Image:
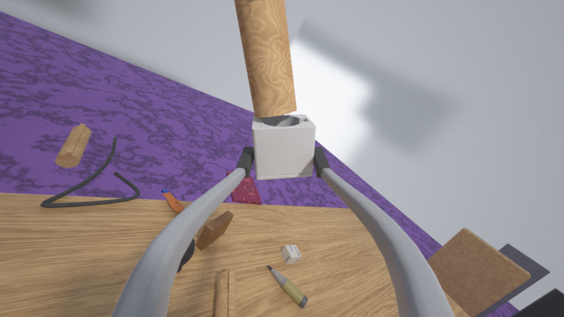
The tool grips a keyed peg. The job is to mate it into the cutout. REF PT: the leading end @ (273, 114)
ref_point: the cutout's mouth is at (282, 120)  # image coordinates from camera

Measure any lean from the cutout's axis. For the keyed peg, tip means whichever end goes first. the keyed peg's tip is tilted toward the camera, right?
yes

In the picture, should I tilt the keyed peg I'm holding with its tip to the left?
Yes

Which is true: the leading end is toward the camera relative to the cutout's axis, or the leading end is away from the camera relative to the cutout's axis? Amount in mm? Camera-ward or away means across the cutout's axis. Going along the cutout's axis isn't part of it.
Unclear from this view: somewhere between 1.0 mm away and 13.0 mm away. A closer look or another angle would help.

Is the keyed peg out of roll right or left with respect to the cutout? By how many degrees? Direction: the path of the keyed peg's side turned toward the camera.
Right, 18°

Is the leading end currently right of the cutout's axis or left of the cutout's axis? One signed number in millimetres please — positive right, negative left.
-6.6

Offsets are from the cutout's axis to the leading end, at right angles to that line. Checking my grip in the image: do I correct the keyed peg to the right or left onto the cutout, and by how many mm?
Right, 6.6 mm
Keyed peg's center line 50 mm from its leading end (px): (262, 44)
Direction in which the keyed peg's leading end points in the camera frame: [0.14, 0.95, 0.27]
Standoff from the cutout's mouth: 3.5 mm
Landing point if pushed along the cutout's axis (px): (273, 119)
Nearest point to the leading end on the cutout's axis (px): (282, 116)
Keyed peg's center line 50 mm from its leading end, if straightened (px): (271, 41)
